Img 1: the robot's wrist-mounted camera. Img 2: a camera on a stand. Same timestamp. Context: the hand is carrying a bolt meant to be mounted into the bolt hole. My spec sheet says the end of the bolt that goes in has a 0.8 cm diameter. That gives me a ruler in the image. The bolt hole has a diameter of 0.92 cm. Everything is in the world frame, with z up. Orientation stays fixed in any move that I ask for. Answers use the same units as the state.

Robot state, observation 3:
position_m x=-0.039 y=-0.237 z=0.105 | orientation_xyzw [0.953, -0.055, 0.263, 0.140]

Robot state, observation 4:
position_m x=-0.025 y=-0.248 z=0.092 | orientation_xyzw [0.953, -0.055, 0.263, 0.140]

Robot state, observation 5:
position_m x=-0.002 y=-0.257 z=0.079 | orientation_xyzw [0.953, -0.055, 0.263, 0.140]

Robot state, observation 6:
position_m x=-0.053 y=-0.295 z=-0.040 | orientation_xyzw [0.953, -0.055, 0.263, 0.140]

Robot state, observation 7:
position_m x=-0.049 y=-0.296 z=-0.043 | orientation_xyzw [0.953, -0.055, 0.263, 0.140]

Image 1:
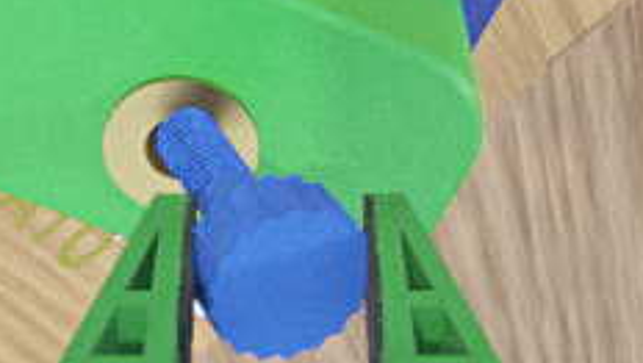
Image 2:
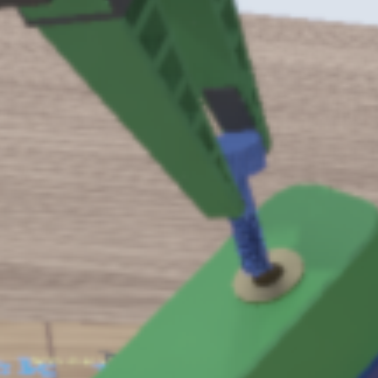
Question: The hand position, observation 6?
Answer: x=-0.053 y=-0.295 z=-0.040

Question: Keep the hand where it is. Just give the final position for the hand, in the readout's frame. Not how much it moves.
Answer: x=-0.049 y=-0.296 z=-0.043
